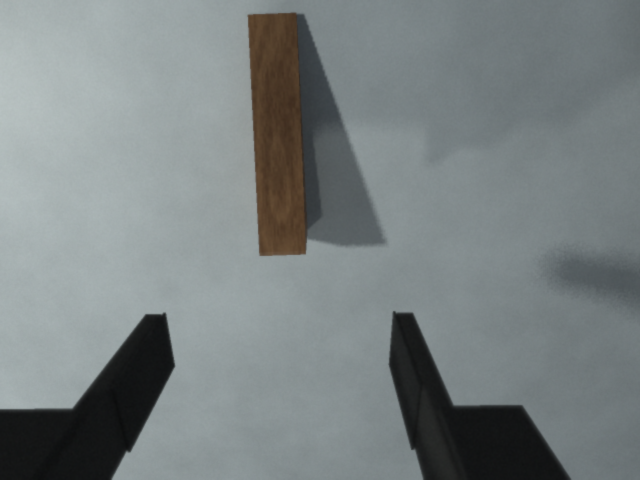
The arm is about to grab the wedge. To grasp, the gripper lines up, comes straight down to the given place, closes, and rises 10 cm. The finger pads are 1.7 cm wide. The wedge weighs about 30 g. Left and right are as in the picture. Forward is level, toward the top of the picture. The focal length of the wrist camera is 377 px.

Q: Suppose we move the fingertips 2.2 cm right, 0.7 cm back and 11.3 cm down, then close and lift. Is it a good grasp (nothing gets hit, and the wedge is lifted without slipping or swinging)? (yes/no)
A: no

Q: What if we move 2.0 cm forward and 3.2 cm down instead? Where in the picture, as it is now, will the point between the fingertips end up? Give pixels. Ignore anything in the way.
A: (287, 228)

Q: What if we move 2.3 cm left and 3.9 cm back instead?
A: (211, 446)
